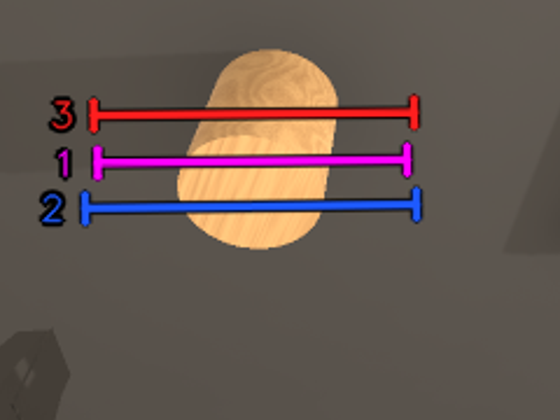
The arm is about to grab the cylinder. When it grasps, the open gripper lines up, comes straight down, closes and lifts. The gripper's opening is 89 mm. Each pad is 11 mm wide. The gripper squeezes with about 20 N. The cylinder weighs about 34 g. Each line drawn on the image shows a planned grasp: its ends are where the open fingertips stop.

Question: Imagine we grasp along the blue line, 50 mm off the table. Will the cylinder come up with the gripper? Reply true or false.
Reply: false
